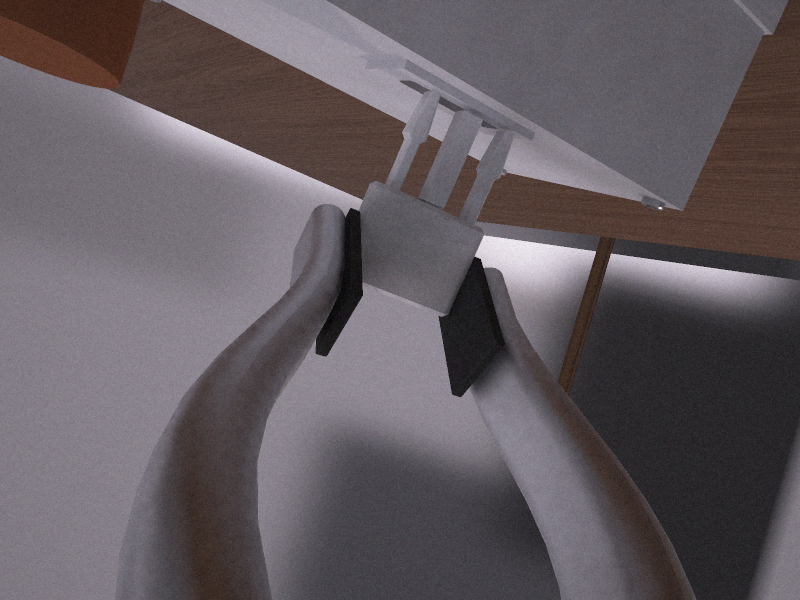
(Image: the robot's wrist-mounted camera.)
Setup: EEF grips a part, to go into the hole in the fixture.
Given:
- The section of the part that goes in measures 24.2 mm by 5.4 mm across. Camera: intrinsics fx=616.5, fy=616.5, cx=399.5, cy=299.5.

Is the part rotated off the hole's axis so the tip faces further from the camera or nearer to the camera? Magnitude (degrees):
0 deg

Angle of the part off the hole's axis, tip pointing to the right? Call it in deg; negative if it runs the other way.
2

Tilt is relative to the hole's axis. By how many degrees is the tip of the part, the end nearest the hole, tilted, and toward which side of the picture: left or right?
2° to the right

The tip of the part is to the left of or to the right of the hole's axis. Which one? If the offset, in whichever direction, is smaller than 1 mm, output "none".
Right

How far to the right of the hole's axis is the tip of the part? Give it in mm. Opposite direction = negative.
4.9

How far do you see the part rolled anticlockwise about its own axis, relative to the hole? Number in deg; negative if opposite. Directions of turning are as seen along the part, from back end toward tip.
14

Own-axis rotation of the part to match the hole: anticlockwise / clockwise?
Clockwise

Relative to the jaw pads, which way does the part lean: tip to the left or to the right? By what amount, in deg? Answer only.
Right, 2 deg

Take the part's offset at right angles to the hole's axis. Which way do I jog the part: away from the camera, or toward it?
away

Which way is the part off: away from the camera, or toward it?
toward

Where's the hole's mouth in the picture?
(449, 105)

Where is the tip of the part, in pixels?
(470, 113)

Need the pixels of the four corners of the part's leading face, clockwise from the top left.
(423, 92), (431, 90), (515, 135), (505, 135)

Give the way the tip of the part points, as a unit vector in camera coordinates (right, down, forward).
[0.40, -0.91, -0.13]

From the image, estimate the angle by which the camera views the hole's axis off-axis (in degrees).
79 deg

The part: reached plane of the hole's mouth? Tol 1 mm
Yes

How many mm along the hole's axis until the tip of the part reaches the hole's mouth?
0.5 mm

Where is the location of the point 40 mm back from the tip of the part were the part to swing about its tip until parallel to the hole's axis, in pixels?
(403, 281)

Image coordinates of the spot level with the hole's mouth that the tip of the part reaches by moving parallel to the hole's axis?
(471, 111)
